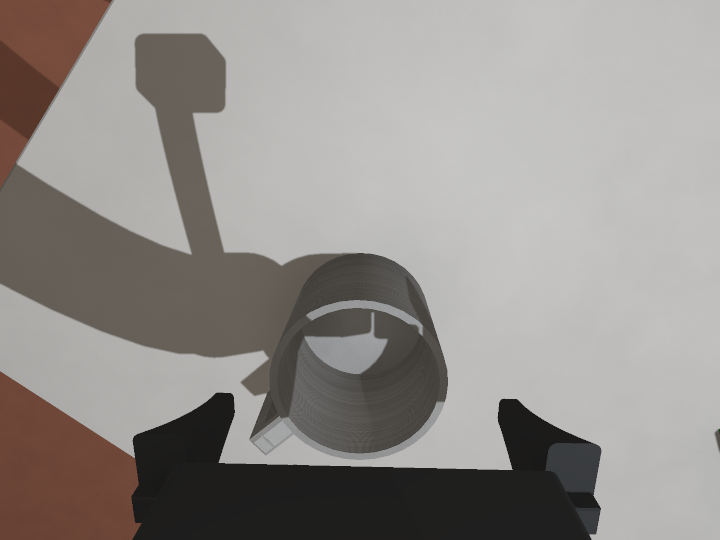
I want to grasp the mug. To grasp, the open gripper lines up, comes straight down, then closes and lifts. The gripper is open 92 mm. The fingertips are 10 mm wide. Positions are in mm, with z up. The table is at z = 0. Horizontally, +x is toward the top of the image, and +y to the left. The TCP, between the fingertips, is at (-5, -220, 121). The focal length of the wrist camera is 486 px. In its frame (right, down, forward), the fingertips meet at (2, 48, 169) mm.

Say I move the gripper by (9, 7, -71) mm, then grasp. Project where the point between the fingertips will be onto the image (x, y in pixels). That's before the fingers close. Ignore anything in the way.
(352, 308)

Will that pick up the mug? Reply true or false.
true
